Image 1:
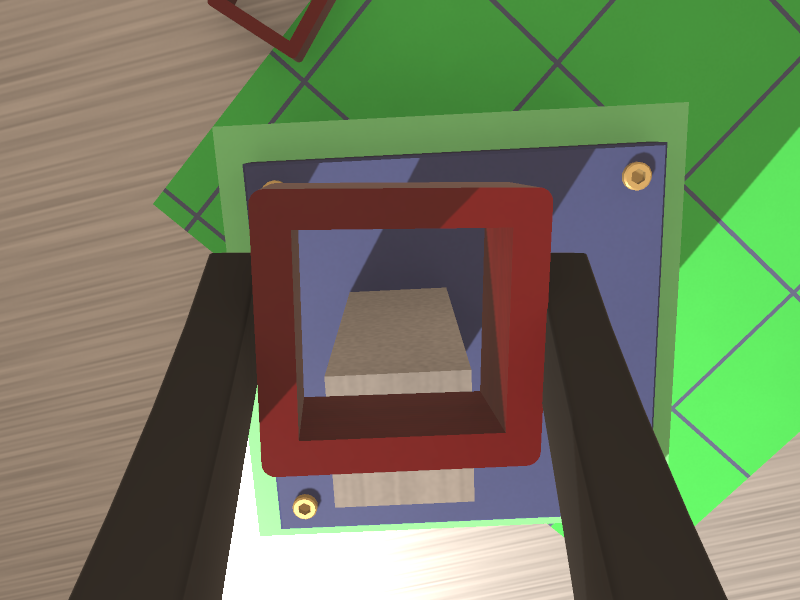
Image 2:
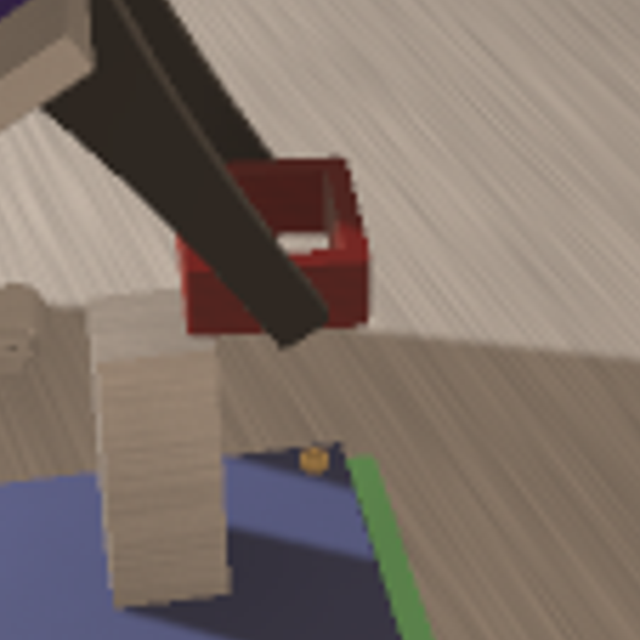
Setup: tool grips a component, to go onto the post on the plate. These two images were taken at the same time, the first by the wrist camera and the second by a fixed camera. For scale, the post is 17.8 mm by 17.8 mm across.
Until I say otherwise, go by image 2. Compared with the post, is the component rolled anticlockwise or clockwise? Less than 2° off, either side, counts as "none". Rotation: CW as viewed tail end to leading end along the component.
clockwise
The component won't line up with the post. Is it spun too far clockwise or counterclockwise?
It's spun 3° too far clockwise.
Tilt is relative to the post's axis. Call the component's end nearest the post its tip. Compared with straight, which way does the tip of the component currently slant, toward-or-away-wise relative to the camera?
Away from the camera
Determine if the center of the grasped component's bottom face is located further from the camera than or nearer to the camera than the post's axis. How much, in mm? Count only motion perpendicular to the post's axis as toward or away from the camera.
2.0 mm further
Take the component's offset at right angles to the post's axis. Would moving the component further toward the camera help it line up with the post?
Yes
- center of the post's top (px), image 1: [401, 440]
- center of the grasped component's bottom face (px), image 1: [392, 308]
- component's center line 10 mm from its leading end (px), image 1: [402, 331]
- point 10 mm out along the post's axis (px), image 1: [401, 481]
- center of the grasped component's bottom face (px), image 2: [269, 276]
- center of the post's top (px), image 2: [150, 322]
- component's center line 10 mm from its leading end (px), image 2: [269, 221]
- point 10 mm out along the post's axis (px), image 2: [146, 265]
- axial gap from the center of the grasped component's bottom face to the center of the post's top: 5.6 mm
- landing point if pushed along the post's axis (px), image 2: [270, 308]
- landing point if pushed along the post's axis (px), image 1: [393, 295]
